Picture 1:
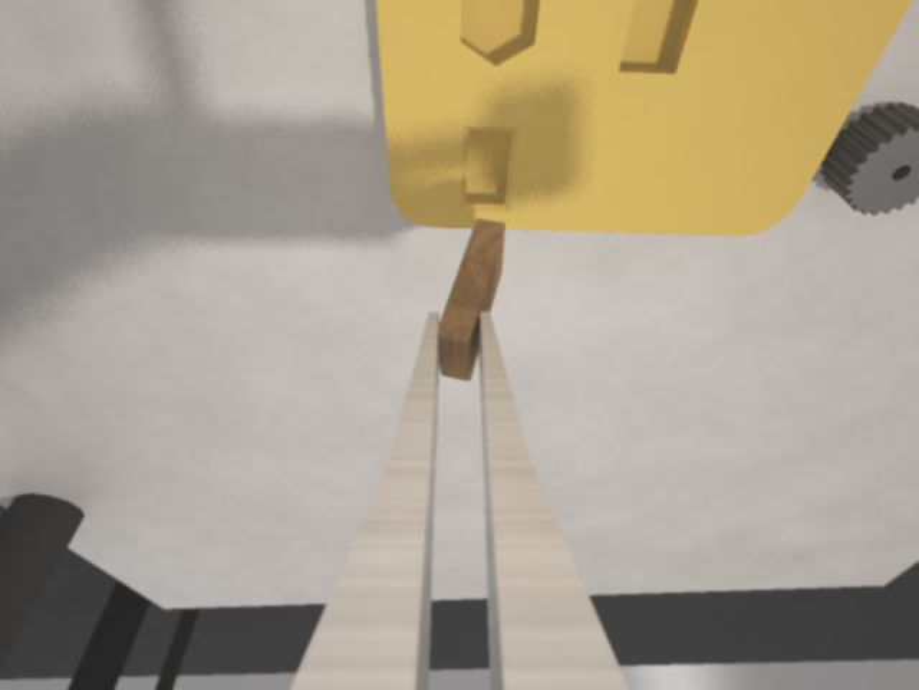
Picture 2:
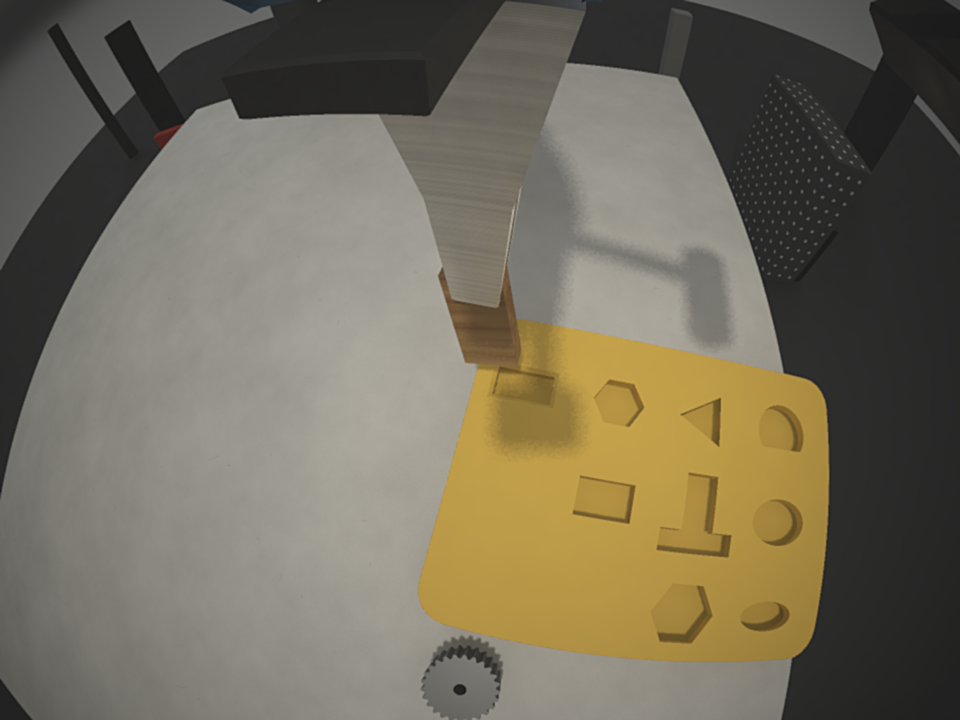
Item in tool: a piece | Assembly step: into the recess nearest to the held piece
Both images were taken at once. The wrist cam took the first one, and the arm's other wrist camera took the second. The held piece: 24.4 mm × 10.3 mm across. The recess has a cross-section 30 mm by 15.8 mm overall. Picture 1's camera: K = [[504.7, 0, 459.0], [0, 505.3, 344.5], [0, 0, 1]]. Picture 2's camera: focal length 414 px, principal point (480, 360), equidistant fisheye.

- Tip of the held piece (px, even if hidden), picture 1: (490, 244)
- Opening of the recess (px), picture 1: (488, 171)
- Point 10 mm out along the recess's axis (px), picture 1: (489, 184)
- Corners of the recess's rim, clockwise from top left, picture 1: (469, 131), (512, 133), (505, 207), (465, 206)
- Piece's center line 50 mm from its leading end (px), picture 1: (455, 355)
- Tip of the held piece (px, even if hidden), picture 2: (493, 357)
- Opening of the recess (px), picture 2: (524, 384)
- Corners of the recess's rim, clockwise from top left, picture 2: (499, 364), (555, 375), (549, 404), (492, 392)
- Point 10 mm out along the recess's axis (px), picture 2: (524, 376)
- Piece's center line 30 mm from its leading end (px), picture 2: (481, 308)
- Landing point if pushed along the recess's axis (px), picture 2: (495, 380)
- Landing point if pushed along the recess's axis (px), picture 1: (488, 206)
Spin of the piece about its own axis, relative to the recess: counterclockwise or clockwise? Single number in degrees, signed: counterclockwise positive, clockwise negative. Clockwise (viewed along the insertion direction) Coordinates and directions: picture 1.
2
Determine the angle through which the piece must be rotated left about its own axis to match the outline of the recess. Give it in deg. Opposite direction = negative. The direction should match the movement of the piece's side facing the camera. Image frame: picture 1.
-2
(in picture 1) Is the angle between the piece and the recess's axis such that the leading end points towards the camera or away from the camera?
Towards
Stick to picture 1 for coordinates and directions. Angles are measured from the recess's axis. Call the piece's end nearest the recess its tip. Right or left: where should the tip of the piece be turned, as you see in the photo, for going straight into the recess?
left
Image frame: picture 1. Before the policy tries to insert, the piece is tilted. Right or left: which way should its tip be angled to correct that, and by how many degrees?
Left, 16 degrees
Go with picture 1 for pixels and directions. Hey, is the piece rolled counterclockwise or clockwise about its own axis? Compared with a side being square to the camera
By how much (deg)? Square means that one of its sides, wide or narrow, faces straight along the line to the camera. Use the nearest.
Counterclockwise, 11 degrees
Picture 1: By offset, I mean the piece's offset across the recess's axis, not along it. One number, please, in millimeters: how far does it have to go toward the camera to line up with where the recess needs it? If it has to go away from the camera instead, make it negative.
+14.7 mm
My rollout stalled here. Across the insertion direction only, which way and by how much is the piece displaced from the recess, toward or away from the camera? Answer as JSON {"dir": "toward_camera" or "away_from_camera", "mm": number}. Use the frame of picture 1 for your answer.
{"dir": "away_from_camera", "mm": 14.7}
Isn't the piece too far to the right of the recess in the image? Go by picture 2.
No
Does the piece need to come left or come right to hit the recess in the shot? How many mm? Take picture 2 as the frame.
Right, 14.6 mm
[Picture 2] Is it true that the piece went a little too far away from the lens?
Yes
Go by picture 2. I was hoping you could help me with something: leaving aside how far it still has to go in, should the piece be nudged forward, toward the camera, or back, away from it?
forward
